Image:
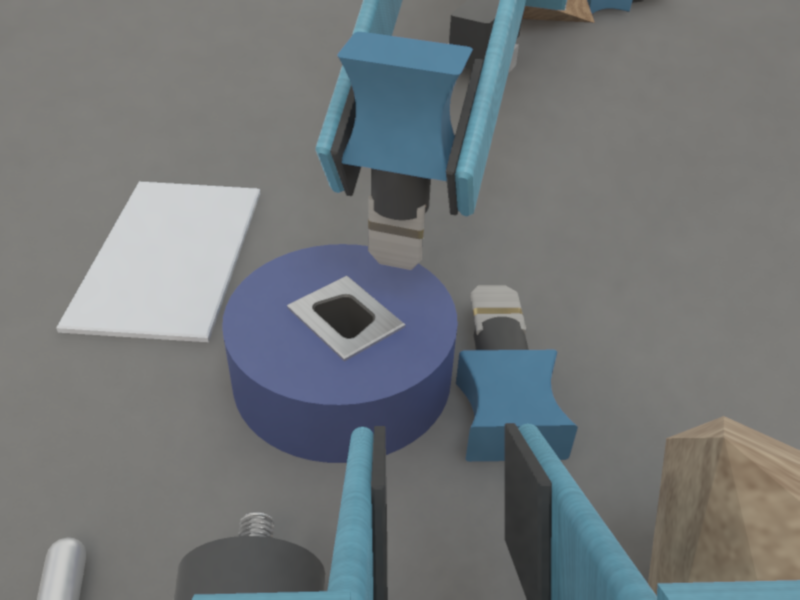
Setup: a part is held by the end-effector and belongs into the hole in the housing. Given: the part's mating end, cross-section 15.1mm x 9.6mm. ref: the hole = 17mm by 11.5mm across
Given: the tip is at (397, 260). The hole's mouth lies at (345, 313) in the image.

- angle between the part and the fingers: 60.6 degrees
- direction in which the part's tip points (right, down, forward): [-0.03, 0.75, 0.67]

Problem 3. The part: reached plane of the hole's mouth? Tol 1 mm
no
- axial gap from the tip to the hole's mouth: 11 mm
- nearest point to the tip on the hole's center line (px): (344, 282)
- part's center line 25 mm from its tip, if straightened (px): (400, 184)
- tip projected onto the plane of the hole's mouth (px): (396, 291)

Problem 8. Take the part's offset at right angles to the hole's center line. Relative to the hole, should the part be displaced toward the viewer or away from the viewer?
Toward the viewer

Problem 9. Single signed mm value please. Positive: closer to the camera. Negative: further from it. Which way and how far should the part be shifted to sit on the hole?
10

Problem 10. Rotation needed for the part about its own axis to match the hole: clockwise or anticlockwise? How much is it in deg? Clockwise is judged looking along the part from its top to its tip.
34.5 degrees clockwise

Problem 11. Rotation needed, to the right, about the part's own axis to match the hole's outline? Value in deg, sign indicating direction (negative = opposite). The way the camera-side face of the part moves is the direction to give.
-34.5
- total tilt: 0.0 degrees
